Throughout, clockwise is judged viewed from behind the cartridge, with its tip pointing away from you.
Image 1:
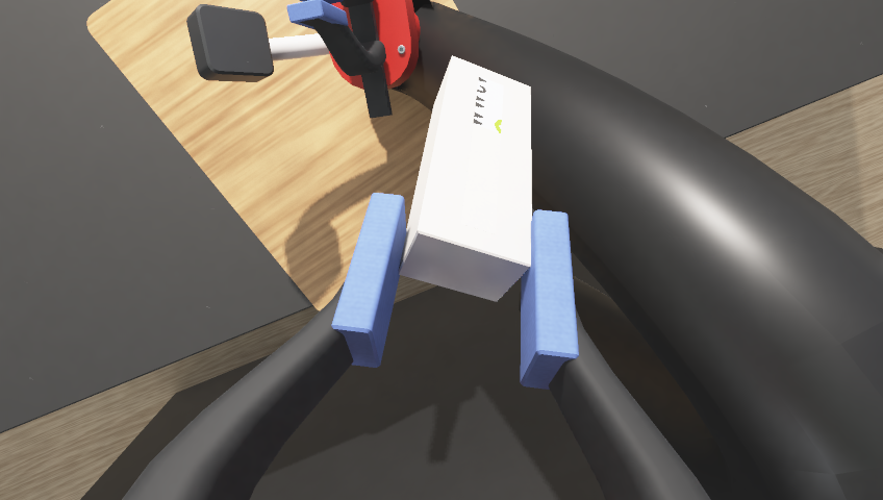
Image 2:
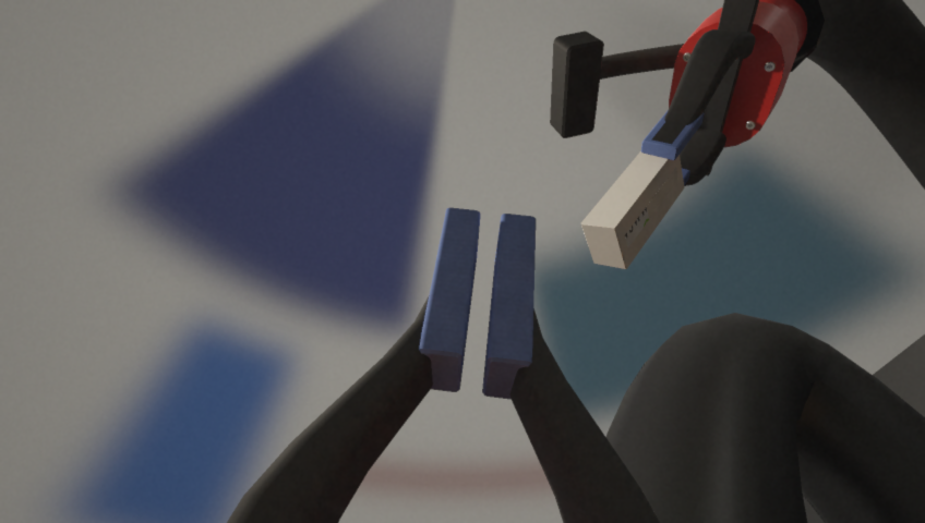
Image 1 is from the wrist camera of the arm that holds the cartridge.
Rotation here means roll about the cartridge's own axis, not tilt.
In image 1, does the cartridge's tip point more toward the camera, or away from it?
Away

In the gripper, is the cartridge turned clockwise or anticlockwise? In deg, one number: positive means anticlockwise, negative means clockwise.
-17
